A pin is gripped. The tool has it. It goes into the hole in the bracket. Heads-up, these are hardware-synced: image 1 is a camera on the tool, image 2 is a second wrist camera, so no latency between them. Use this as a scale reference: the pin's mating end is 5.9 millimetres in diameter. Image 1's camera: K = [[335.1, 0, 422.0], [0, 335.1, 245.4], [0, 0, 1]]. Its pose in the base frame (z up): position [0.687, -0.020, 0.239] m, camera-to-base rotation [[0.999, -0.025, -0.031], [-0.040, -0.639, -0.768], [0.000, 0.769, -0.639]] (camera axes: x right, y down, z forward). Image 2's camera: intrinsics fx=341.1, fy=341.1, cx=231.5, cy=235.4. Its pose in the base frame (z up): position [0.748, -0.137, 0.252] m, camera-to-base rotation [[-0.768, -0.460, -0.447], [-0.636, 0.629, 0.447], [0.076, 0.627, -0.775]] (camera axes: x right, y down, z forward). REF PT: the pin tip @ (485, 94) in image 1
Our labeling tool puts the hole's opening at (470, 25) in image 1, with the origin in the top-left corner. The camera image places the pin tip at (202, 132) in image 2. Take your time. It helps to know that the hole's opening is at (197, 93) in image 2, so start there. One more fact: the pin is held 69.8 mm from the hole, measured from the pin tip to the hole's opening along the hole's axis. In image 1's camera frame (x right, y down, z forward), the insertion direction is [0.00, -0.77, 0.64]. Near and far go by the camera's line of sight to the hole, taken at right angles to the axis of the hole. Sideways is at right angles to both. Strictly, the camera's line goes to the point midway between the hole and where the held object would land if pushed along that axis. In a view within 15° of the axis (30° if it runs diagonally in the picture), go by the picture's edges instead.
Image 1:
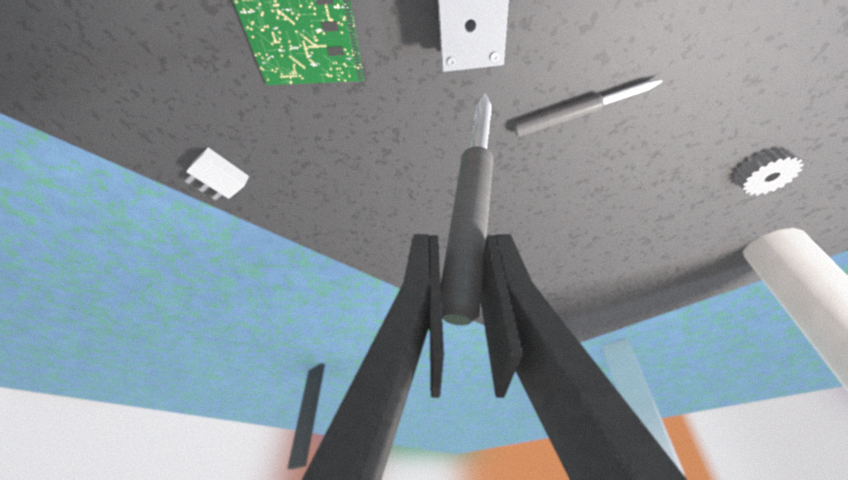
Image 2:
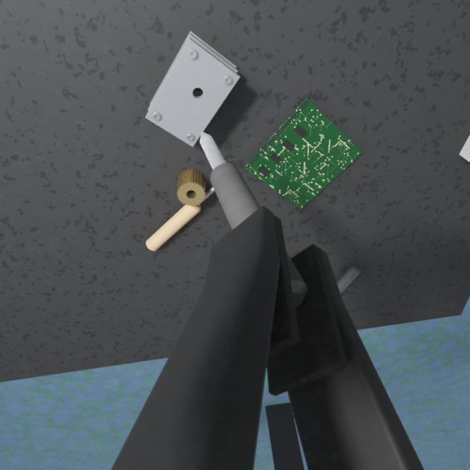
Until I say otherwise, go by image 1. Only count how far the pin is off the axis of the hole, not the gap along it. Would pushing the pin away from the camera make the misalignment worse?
Yes
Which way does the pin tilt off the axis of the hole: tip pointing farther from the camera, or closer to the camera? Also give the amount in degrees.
2 deg closer
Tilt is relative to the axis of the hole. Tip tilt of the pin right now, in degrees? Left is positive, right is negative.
-12°
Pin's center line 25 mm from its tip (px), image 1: (480, 132)
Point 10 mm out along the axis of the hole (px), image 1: (472, 32)
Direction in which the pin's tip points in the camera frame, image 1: [0.17, -0.82, 0.54]
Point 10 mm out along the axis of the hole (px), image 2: (197, 98)
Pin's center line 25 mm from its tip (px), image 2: (215, 158)
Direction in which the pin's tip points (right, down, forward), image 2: [-0.28, -0.63, 0.72]
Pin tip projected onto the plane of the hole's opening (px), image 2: (201, 88)
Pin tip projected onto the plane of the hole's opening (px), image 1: (470, 33)
